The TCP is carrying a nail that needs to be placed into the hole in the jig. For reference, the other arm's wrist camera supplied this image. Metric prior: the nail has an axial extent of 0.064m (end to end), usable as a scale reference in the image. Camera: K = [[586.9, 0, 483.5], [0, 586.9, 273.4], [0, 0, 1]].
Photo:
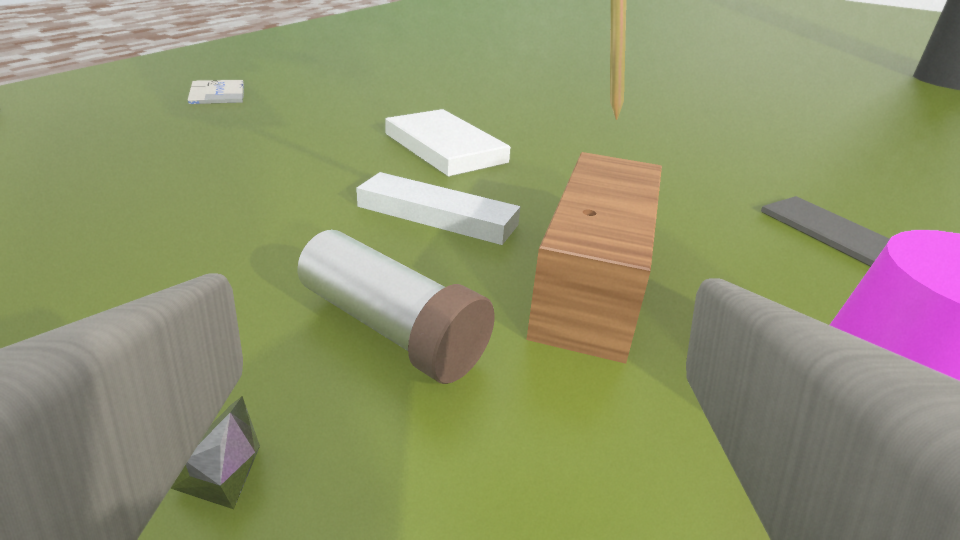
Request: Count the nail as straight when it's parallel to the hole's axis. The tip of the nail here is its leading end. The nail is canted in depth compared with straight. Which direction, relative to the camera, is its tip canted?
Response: Away from the camera
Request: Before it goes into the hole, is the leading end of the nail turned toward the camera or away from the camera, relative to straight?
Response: away
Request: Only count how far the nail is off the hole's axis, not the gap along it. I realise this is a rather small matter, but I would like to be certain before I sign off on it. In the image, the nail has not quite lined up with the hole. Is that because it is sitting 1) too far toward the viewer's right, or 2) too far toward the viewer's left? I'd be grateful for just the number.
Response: 1
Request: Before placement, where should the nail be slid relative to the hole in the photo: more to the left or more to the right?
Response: It should be slid more to the left.
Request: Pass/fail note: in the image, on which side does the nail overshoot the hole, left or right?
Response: Right
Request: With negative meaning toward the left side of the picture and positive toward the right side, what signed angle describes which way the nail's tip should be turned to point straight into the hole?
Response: -9°
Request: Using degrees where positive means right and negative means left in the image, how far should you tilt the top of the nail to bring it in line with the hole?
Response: 9°
